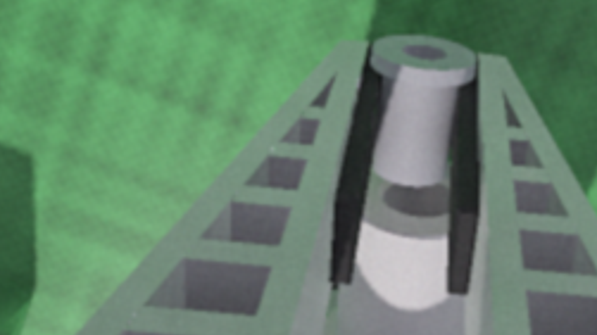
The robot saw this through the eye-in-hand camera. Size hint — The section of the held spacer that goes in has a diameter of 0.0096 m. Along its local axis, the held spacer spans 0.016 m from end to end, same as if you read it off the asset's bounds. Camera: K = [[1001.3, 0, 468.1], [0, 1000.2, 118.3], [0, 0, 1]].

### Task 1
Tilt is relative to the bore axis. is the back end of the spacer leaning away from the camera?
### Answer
yes
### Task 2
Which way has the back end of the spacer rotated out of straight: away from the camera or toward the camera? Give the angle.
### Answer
Away from the camera, 5.5°
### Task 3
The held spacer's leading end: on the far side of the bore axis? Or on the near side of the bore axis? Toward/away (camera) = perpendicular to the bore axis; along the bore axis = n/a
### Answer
near side
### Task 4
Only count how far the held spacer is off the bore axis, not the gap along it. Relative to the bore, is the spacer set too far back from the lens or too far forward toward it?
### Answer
Too far forward toward the lens, 3.8 mm.
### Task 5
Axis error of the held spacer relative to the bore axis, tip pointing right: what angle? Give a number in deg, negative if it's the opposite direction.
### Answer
-1.4
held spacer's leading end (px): [409, 169]
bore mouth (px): [420, 193]
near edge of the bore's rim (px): [419, 214]
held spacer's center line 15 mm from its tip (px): [423, 61]
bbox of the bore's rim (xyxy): [384, 174, 457, 214]
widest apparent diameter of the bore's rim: 73 px
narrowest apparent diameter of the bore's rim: 39 px
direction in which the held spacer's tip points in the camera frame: [-0.14, 0.92, 0.37]
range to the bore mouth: 13.7 cm
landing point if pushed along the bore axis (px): [405, 207]
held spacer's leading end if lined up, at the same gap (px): [425, 156]
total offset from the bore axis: 4.2 mm
